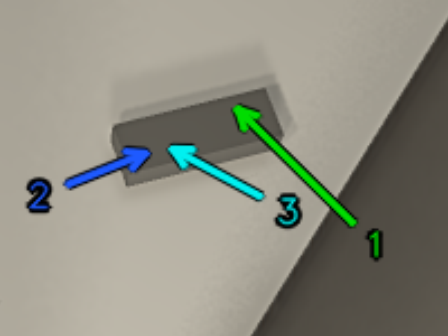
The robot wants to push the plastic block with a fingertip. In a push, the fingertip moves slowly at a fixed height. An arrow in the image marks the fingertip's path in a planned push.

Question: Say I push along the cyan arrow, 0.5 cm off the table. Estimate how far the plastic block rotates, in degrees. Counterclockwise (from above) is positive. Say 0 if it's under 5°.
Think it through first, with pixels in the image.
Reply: The push goes from (259, 196) to (172, 149).
In the image, it goes mostly left.
The center of mass is at (196, 137).
The push's line passes below the center of mass.
Pushing left, below the center of mass, turns it clockwise.
Answer: -19
